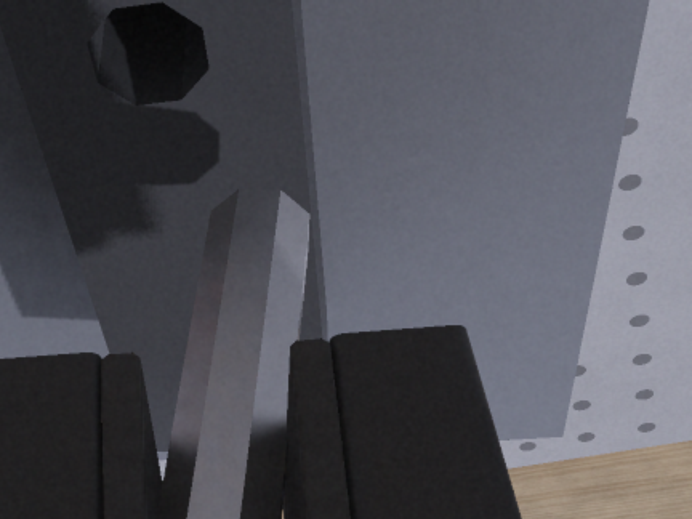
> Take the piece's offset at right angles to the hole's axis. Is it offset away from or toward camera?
Away
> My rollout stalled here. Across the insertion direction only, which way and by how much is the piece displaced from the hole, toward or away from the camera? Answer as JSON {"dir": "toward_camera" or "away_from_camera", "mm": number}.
{"dir": "away_from_camera", "mm": 9.2}
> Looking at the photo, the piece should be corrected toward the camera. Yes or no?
Yes
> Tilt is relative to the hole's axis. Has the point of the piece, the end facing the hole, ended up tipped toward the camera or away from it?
Away from it
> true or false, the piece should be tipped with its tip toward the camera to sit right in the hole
true
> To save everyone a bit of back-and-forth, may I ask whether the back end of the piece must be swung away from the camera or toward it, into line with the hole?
Away
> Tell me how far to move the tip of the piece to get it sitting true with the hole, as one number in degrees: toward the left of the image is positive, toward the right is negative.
5°
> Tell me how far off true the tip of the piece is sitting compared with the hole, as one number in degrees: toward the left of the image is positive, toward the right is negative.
-5°
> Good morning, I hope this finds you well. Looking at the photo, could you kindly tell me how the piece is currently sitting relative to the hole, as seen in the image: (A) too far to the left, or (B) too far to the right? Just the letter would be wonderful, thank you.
B
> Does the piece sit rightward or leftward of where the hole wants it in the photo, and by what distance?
Rightward, 8.9 mm
